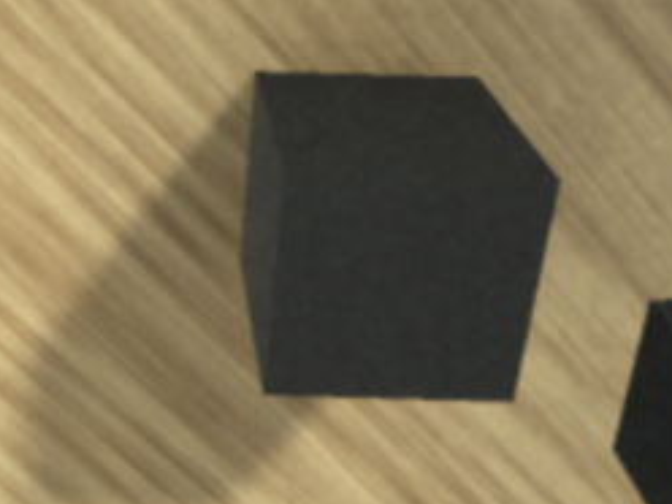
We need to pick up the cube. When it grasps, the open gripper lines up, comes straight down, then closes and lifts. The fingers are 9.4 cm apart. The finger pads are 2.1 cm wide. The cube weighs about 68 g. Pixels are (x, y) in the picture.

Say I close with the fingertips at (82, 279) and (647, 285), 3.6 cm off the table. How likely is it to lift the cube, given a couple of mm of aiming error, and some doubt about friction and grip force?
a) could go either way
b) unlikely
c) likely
c
